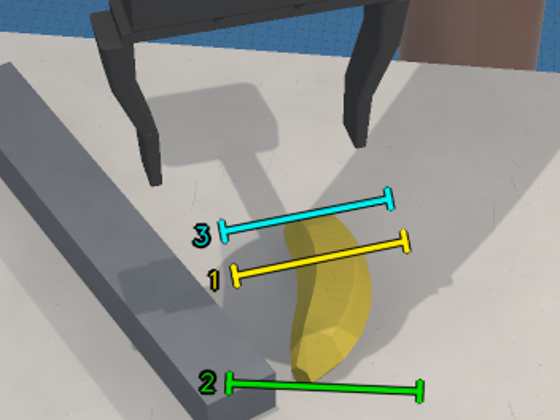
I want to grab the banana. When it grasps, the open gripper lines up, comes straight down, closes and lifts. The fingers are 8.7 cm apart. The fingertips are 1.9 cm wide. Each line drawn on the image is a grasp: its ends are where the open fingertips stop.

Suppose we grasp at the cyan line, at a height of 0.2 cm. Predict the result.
A finger catches its edge, and pushes it aside.
